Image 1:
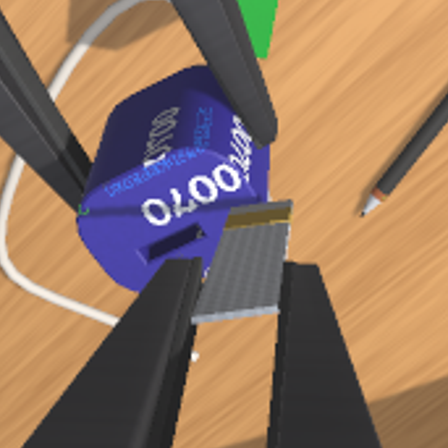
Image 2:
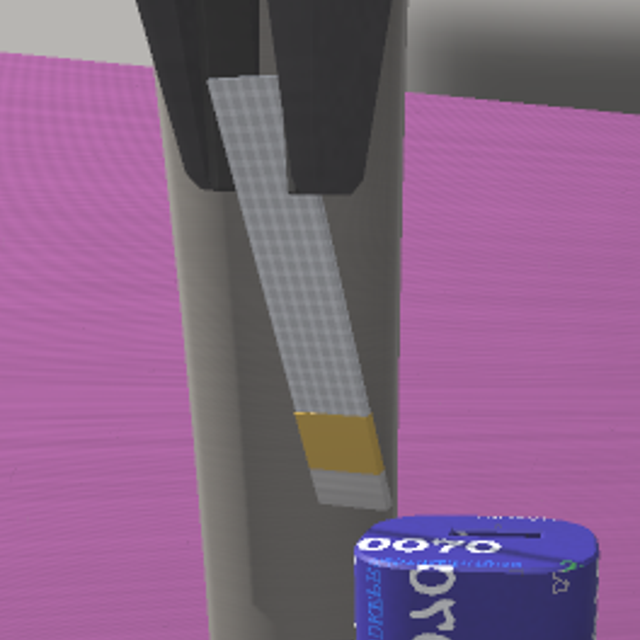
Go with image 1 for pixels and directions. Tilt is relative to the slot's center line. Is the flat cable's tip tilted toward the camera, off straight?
No.
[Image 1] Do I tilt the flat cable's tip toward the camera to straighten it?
Yes.
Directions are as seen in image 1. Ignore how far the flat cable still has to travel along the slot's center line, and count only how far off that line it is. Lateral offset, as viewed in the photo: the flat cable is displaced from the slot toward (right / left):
Right
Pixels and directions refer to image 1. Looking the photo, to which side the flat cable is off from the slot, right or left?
Right
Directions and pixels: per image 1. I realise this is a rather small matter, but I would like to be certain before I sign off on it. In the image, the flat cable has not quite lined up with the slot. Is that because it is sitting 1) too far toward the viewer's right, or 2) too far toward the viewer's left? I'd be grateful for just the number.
1
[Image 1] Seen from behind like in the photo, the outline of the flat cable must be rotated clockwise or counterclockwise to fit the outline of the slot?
counterclockwise
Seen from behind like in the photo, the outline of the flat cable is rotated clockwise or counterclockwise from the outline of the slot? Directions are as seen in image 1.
clockwise
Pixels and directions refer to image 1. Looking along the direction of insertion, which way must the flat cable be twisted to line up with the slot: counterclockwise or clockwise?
counterclockwise
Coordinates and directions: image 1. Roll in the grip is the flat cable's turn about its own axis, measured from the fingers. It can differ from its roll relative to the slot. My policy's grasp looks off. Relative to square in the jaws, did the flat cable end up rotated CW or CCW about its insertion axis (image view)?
CCW
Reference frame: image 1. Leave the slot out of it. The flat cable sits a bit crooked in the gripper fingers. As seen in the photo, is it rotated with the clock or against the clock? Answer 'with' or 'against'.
against
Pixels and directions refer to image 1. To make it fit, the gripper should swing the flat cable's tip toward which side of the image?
Left
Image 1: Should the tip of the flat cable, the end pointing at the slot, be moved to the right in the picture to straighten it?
No
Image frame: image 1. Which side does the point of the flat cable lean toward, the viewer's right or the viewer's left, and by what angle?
The viewer's right, 4.4°
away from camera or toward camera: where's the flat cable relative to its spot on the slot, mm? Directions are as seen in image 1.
toward camera, 8.7 mm
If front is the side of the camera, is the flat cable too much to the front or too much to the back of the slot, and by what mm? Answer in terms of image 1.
Too much to the front, 8.7 mm.
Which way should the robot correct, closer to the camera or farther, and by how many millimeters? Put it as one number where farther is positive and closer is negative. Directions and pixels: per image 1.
+8.7 mm
